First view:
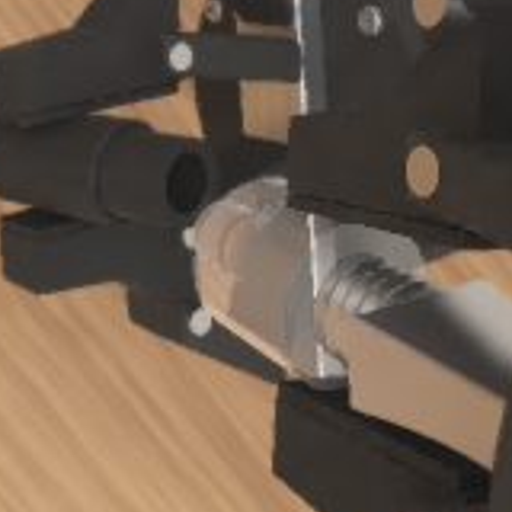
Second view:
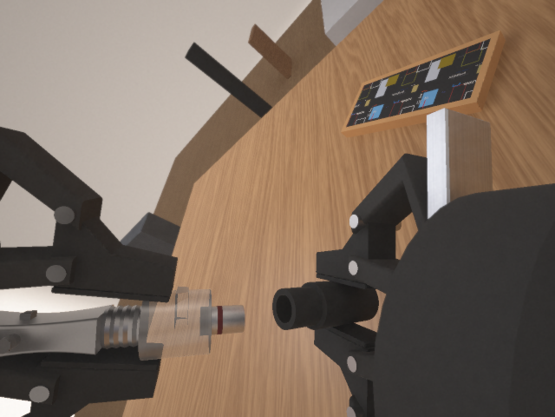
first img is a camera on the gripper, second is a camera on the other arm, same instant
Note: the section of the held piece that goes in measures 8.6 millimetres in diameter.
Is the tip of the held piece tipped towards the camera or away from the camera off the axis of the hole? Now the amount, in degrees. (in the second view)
Towards, 19 degrees

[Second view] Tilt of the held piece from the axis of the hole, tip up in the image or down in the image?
Down

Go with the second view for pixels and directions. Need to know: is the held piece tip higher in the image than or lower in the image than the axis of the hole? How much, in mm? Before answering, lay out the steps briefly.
Tip at (243, 318), hole at (283, 308)
Gap along the axis ≈ 11.4 mm
Pushed straight in, it lands at (271, 314)
Its miss has a component of 4.1 px down in the image
Scale that way ≈ 3.09 px/mm
Offset = 4.1 / 3.09 = 1.3 mm
Final answer: Lower, 1.3 mm

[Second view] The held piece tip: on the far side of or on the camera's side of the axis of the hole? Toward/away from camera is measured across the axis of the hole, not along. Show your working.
The second view: tip at (243, 318), hole at (283, 308)
The first view: tip at (220, 230), hole at (188, 183)
Let g be the gap along the axis, d the offset away from the second view's camera, and s the offset downward in the second view
s ≈ 1.3 mm
In the second view it looks 13.6 mm out along the axis: 0.81 g + 0.58 d = 13.6
In the first view it looks 5.2 mm out along the axis: 0.75 g - 0.53 d + 0.39 s = 5.2
Solving: g = 11.5 mm, d = 7.4 mm
Final answer: Far side

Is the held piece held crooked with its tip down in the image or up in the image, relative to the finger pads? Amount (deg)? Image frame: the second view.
Up, 7 degrees
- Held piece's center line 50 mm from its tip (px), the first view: (489, 380)
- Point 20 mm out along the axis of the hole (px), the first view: (301, 203)
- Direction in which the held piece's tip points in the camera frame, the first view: [-0.45, -0.09, 0.89]
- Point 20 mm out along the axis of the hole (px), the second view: (228, 315)
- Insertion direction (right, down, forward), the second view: [0.82, 0.09, 0.57]
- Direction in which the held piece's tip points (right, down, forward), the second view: [0.96, 0.03, 0.26]
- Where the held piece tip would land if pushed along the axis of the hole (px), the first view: (157, 217)
